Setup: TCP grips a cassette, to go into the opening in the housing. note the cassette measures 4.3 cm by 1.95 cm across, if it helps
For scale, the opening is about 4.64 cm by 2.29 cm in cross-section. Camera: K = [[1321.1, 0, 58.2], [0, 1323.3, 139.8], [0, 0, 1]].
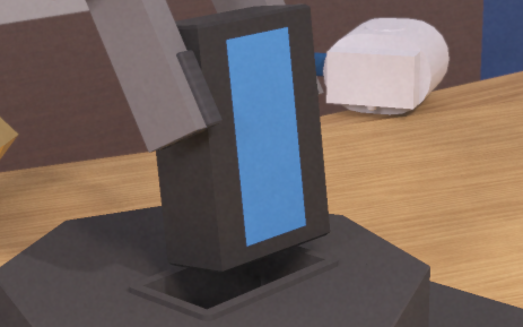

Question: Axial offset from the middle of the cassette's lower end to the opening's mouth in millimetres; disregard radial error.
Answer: 4 mm

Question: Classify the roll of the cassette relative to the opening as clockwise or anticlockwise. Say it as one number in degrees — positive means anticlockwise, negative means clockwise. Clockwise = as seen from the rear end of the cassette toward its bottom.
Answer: 0

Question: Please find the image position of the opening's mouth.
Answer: (235, 272)

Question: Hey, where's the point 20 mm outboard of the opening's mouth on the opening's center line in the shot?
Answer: (234, 200)

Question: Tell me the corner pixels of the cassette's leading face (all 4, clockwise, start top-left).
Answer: (172, 265), (275, 229), (325, 235), (222, 273)

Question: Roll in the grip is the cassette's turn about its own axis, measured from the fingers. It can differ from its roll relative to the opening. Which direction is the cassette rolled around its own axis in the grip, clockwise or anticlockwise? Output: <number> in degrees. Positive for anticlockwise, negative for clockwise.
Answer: -12

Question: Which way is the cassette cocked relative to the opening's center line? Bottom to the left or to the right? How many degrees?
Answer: Right, 5°

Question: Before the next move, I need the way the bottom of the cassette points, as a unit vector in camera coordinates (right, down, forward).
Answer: [0.12, 0.98, 0.15]

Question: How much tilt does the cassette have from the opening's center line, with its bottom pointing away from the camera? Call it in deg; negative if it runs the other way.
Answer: -6

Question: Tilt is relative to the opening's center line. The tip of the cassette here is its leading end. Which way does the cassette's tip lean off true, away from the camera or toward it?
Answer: Toward

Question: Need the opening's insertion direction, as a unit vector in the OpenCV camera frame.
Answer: [0.05, 0.96, 0.27]

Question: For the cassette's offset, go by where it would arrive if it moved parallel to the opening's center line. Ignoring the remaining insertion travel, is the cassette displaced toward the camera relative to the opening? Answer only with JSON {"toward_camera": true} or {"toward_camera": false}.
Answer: {"toward_camera": false}

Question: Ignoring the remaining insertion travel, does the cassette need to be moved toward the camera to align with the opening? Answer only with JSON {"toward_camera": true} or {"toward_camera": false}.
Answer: {"toward_camera": true}

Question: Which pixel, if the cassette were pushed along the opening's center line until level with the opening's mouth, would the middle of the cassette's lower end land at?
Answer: (250, 265)

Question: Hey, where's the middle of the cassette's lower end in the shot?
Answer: (250, 250)

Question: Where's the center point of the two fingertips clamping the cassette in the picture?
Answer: (241, 121)

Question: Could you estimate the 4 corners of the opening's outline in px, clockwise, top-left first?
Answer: (142, 285), (260, 239), (325, 259), (207, 309)

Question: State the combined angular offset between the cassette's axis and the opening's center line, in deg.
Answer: 8°
